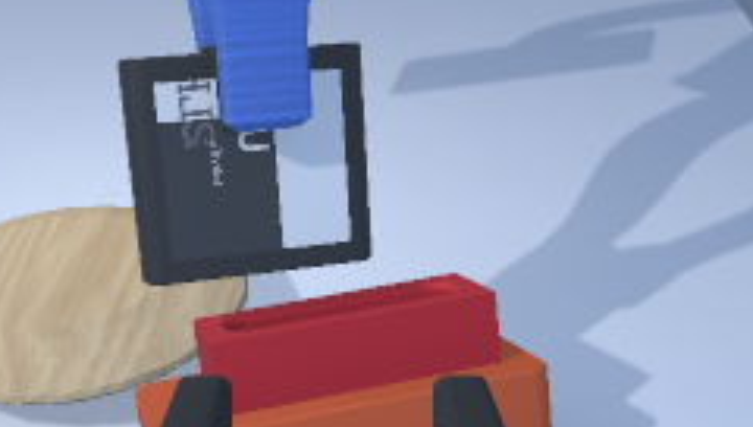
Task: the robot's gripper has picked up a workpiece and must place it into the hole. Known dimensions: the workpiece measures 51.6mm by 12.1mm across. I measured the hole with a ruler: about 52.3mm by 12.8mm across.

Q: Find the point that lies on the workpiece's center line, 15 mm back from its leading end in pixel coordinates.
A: [253, 201]

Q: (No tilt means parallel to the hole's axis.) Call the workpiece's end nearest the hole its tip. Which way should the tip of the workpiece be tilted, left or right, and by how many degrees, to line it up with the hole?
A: Right, 3.1 degrees

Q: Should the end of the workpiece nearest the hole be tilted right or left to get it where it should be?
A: right

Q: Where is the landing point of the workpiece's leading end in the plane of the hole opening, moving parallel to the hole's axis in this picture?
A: [265, 315]

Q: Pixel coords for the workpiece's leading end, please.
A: [259, 268]

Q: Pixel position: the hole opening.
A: [341, 305]

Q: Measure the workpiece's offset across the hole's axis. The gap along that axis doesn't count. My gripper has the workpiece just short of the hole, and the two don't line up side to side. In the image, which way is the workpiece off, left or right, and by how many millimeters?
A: Left, 17 mm

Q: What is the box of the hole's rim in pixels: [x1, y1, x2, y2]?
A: [226, 283, 451, 329]

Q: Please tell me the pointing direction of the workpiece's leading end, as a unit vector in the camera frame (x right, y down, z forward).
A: [0.06, 0.96, 0.28]

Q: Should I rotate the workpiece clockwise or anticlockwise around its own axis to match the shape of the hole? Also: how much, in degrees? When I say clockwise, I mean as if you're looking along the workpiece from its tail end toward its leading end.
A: 1.3° clockwise

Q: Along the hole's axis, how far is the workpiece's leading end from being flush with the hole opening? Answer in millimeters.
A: 11 mm
